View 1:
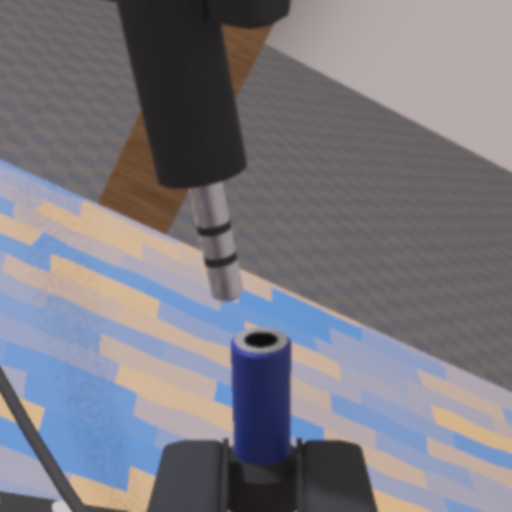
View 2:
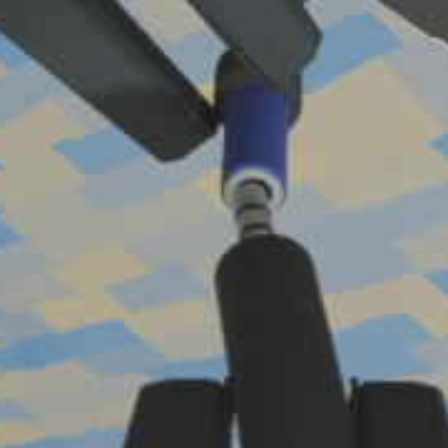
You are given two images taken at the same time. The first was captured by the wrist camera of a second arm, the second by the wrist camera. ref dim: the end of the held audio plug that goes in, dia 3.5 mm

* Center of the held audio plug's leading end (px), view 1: (228, 296)
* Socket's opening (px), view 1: (260, 340)
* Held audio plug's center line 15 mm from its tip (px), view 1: (200, 162)
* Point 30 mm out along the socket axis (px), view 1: (257, 73)
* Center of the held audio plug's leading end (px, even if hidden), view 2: (248, 195)
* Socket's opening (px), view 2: (253, 193)
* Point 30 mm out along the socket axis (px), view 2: (244, 394)
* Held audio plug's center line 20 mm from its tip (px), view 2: (272, 314)
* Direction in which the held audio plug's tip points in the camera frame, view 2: [-0.14, -0.60, 0.78]
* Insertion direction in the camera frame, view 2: [0.00, -0.68, 0.74]
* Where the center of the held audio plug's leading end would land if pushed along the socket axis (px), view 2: (250, 151)
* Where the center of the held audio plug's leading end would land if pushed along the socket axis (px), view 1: (230, 357)
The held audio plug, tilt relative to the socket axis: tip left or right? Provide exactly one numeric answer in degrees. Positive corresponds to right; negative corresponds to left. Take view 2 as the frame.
-8
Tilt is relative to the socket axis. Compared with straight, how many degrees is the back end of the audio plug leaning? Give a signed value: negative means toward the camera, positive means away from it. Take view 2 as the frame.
-6°
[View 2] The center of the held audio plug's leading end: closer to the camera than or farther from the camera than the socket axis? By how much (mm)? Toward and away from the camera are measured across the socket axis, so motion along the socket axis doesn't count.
5.3 mm closer
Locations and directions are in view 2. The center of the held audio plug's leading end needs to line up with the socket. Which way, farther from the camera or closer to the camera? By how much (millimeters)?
5.3 mm farther
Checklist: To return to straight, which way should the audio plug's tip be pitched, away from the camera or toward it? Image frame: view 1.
The tip should be pitched 2° away from the camera.
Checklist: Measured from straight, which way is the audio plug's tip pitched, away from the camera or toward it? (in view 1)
The tip is pitched 2° toward the camera.
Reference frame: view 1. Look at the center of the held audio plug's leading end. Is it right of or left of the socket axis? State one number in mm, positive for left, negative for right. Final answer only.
+3.5
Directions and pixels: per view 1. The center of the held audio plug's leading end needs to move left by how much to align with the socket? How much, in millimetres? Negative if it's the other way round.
-3.5
